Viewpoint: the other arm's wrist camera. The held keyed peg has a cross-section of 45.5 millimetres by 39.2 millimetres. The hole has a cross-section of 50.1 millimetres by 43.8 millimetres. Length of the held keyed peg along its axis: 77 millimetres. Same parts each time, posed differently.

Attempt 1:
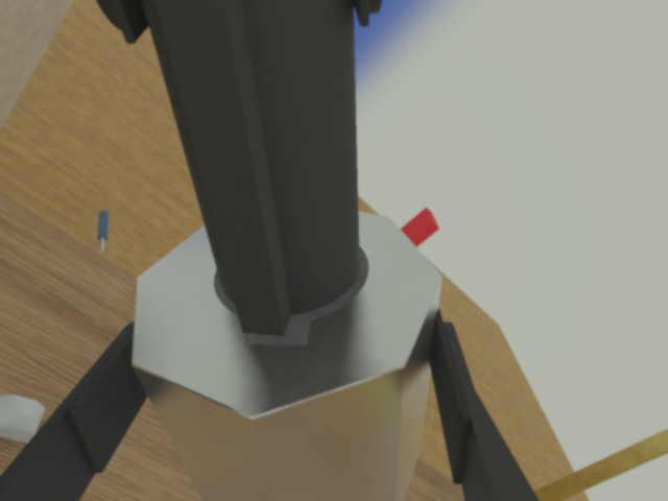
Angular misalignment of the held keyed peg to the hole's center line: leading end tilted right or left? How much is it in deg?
0°
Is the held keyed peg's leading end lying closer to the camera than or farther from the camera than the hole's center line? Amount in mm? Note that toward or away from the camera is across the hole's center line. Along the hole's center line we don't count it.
closer, 0.1 mm
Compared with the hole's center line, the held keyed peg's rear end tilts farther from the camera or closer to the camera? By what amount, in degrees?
0°
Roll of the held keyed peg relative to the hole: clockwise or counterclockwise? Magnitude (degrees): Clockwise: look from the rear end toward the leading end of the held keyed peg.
clockwise, 6°
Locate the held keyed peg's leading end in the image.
(290, 265)
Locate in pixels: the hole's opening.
(291, 267)

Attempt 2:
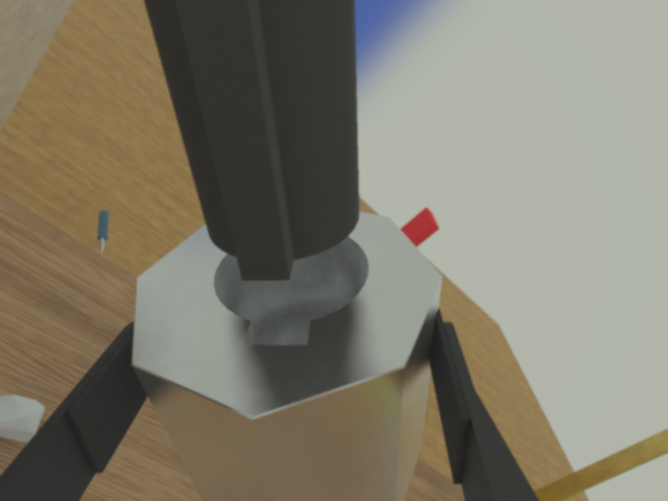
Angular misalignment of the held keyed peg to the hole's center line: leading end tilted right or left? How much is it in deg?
0°
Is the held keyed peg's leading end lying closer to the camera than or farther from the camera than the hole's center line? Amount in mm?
0.0 mm
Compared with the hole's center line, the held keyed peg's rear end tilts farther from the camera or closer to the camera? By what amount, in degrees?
0°
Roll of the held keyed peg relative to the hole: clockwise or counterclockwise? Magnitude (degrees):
0°
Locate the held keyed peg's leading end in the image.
(284, 215)
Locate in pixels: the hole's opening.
(291, 267)

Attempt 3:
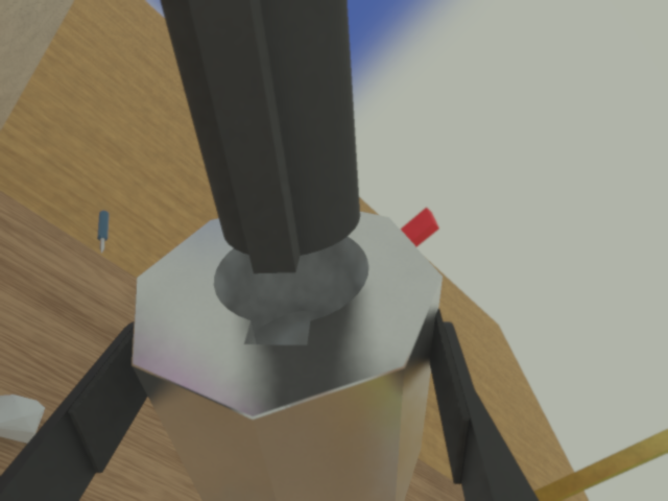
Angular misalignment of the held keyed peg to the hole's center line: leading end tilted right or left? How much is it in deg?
right, 1°
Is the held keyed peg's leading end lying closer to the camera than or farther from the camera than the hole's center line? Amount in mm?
farther, 8.4 mm
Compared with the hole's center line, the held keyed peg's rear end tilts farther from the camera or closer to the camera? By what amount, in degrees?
farther, 3°
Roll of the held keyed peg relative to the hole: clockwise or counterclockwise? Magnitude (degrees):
clockwise, 1°
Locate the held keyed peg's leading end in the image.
(291, 219)
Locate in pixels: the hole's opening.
(291, 267)

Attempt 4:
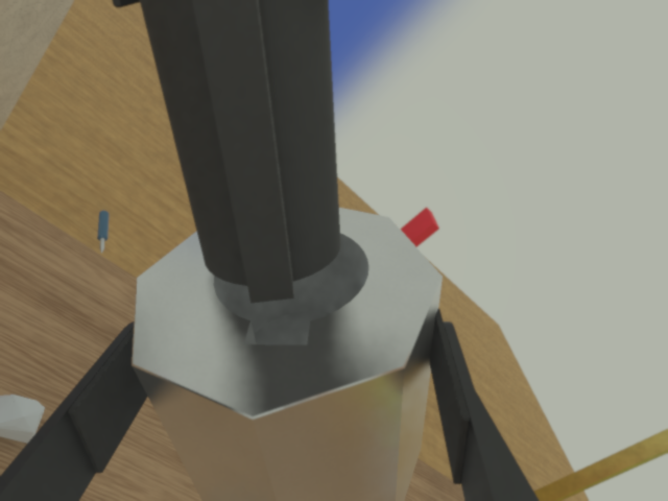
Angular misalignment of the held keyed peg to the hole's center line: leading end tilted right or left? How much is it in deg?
left, 1°
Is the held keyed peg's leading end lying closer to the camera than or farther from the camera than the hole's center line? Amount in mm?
farther, 6.1 mm
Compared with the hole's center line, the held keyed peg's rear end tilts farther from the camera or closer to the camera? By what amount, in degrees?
farther, 5°
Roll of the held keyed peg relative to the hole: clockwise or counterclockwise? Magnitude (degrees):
counterclockwise, 10°
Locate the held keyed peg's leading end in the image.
(273, 246)
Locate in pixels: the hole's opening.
(291, 267)

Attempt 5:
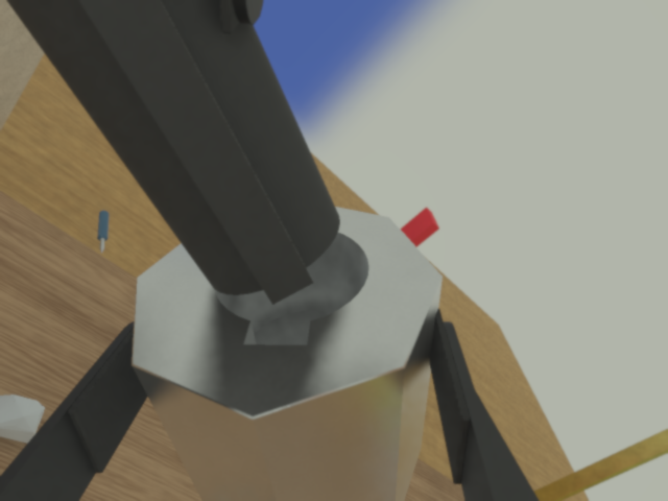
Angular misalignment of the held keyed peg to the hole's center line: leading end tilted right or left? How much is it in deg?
right, 18°
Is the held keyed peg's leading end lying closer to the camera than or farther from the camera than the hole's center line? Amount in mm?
farther, 0.8 mm
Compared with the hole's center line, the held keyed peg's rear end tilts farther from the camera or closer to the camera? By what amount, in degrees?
farther, 6°
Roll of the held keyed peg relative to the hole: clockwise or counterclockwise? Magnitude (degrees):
counterclockwise, 22°
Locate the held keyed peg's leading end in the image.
(273, 244)
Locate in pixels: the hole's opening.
(291, 267)

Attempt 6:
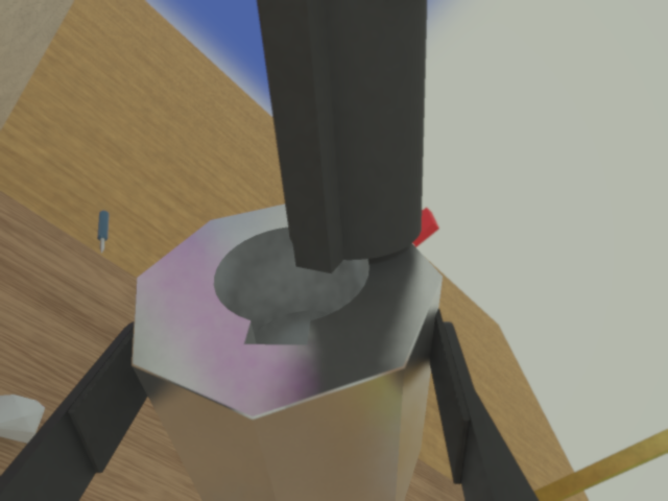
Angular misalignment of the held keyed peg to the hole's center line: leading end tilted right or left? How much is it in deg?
right, 1°
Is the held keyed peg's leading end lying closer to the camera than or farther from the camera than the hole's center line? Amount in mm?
farther, 10.4 mm
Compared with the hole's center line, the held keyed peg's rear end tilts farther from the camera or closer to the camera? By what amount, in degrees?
farther, 8°
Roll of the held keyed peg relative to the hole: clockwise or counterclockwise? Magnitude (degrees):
clockwise, 22°
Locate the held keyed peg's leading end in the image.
(354, 226)
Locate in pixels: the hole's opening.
(291, 267)

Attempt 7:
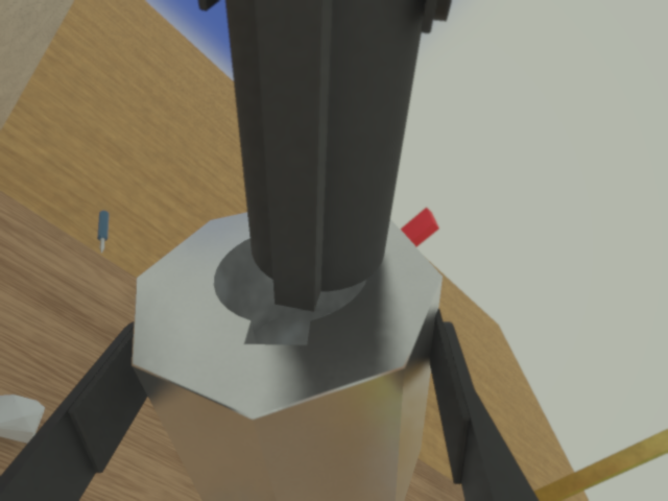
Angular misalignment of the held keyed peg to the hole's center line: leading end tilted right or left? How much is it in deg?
left, 5°
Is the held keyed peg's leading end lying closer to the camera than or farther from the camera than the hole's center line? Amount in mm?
farther, 6.7 mm
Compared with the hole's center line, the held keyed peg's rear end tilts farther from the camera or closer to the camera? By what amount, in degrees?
closer, 5°
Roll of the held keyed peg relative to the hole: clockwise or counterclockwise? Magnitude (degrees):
clockwise, 9°
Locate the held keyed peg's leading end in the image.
(318, 243)
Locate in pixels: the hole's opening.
(291, 267)

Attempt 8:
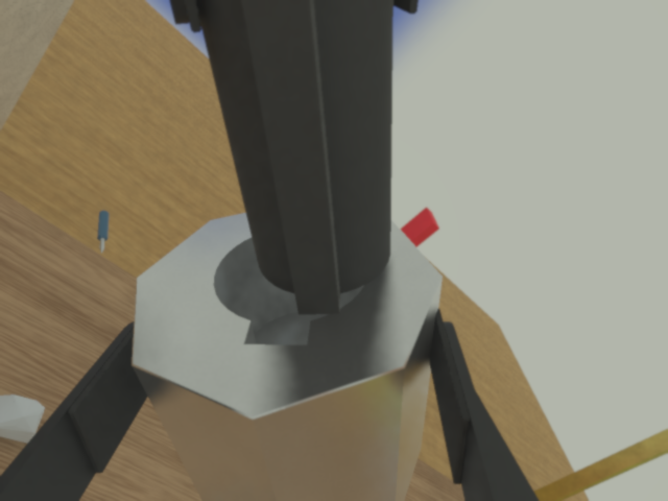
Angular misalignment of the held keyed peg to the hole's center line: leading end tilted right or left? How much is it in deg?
right, 1°
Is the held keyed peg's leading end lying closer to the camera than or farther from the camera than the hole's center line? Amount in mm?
farther, 5.6 mm
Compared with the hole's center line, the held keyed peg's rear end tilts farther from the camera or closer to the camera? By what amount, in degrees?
closer, 2°
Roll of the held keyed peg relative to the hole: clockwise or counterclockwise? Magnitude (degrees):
counterclockwise, 1°
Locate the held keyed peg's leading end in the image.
(324, 249)
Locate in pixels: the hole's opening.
(291, 267)
